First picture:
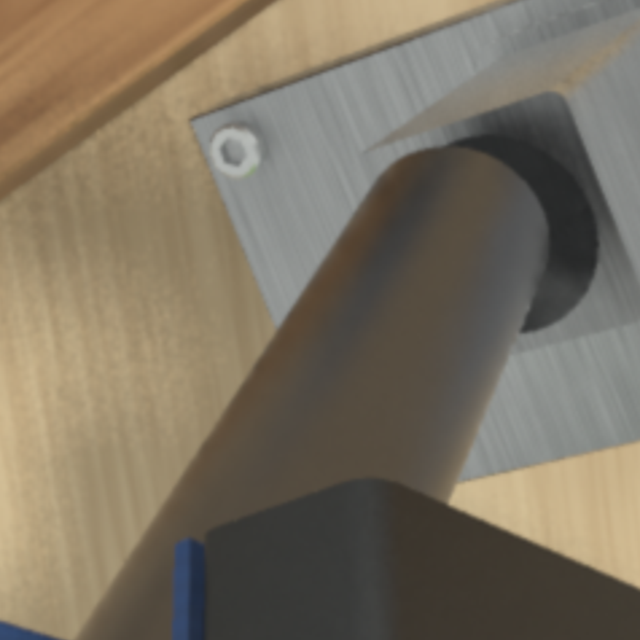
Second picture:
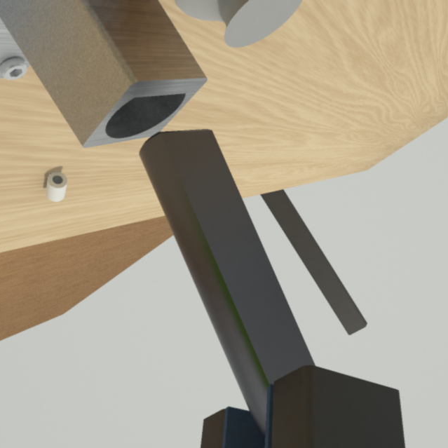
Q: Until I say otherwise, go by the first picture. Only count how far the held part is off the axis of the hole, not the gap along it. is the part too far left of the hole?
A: yes
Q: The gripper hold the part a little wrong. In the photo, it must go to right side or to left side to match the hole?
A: Right side
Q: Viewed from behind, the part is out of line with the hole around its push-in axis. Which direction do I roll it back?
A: Clockwise
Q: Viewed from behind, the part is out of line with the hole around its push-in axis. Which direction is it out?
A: Counterclockwise
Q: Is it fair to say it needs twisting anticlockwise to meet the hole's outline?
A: No
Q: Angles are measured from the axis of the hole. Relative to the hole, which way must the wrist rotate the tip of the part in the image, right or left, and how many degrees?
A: Right, 7 degrees
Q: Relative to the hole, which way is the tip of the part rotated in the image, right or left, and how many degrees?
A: Left, 7 degrees
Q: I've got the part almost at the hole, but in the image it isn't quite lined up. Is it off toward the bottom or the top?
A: top
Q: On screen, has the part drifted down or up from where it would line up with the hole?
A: Up
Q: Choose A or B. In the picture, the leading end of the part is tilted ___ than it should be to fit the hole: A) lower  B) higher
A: B
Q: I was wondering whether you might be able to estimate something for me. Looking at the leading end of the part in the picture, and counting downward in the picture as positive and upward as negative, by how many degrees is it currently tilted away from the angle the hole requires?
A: -6°
